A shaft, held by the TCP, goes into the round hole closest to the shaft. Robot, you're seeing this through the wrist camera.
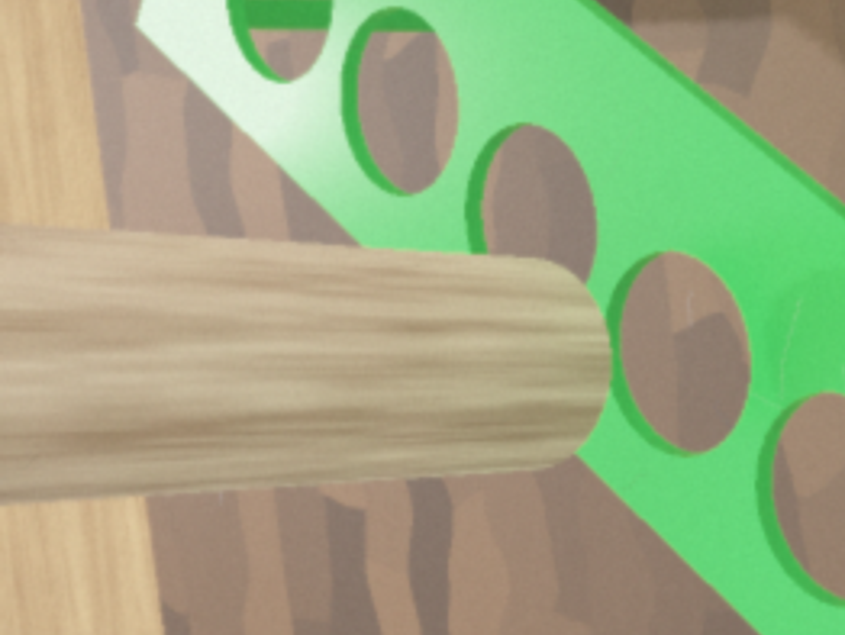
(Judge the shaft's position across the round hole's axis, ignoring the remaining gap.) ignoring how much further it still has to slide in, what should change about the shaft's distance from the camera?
make it closer
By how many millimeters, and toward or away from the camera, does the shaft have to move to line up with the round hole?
6.9 mm toward the camera.
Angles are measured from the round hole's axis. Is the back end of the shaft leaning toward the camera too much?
Yes
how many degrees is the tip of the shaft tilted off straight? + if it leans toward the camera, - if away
-8°
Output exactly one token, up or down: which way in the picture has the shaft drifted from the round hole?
up
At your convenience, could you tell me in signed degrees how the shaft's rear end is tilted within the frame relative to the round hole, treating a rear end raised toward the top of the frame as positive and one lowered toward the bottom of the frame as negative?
+6°
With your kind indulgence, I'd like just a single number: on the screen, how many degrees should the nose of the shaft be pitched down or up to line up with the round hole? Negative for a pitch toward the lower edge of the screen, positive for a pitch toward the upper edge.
+6°
